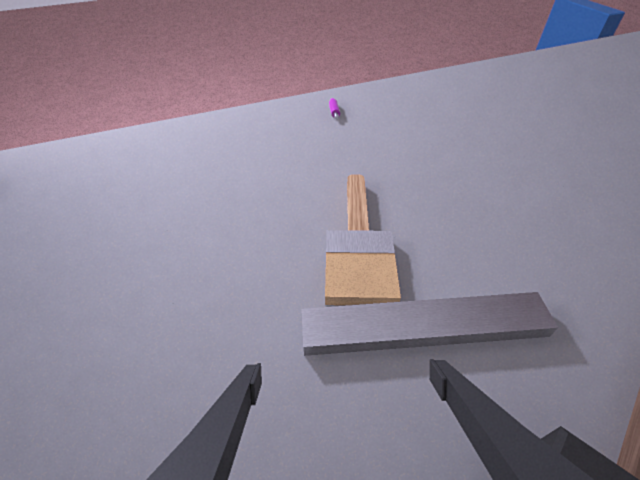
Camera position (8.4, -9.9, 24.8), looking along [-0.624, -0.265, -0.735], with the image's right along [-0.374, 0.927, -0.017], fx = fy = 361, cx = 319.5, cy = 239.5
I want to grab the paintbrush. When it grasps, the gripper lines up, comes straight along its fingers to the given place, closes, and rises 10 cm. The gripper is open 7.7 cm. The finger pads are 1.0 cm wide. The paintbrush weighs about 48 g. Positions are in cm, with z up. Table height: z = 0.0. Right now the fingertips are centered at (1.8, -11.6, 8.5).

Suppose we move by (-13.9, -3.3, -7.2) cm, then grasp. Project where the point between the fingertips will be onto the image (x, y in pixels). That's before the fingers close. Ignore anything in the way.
(359, 245)

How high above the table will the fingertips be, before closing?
1.3 cm

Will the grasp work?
Yes

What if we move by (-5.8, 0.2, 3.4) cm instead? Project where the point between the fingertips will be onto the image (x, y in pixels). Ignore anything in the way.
(391, 236)

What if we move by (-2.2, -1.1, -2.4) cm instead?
(339, 345)

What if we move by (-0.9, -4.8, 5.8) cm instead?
(242, 245)

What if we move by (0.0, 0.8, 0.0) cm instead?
(361, 377)
